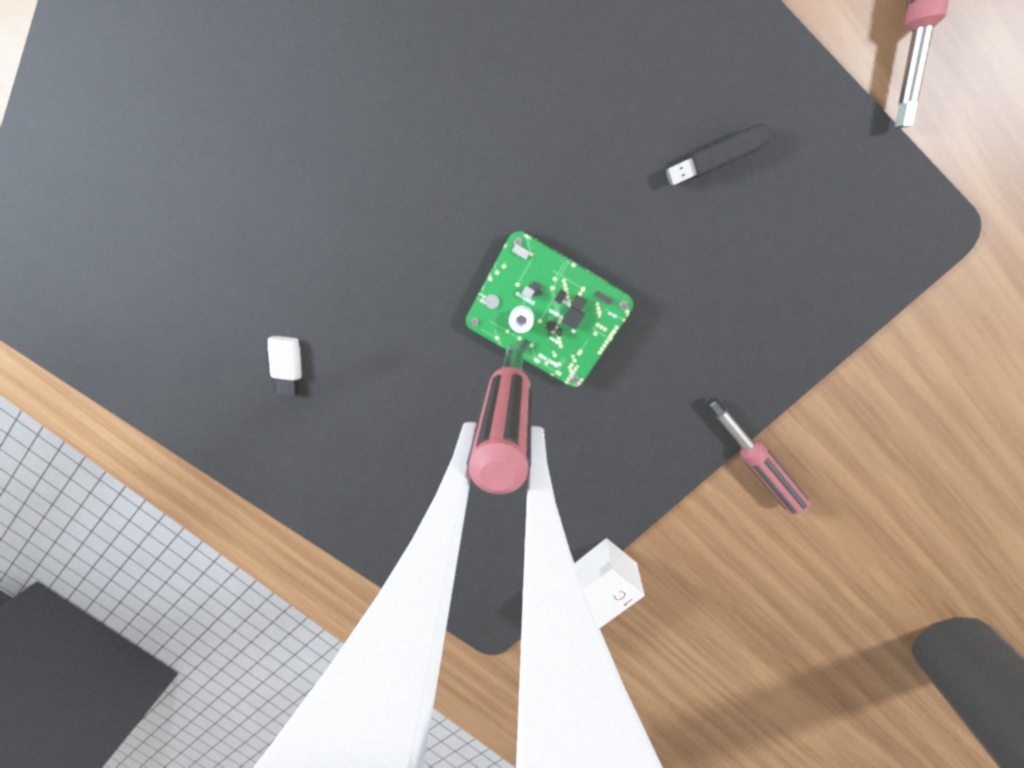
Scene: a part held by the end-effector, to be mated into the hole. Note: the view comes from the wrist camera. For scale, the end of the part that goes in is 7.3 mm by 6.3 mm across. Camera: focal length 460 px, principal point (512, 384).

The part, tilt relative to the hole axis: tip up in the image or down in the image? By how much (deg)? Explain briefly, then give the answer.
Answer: Tip at (514, 349)
50 mm back along its center line: (508, 395)
If it were straight, that would be at (503, 392)
The difference has a component of 3.1 px down in the image
At about 2.83 px/mm, that's 3.1 / 2.83 = 1.1 mm
Its back end leans asin(1.1 / 50) = 1° that way, so its tip points up in the image
Answer: 1 degree up
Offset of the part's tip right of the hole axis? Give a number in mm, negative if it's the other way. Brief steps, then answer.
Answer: Tip at (514, 349), hole at (521, 321)
Gap along the axis ≈ 58.0 mm
Pushed straight in, it lands at (522, 320)
Its miss has a component of 1.8 px right
Scale that way ≈ 1.82 px/mm
Offset = 1.8 / 1.82 = 1.0 mm
Answer: +1.0
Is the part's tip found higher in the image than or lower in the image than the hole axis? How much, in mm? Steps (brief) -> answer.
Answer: Tip at (514, 349), hole at (521, 321)
Gap along the axis ≈ 58.0 mm
Pushed straight in, it lands at (522, 320)
Its miss has a component of 0.6 px up in the image
Scale that way ≈ 1.8 px/mm
Offset = 0.6 / 1.8 = 0.3 mm
Answer: 0.3 mm higher
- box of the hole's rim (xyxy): [515, 314, 527, 327]
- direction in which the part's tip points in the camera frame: [0.05, -0.37, 0.93]
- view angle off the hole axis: 13 degrees
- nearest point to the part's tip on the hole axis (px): (512, 350)
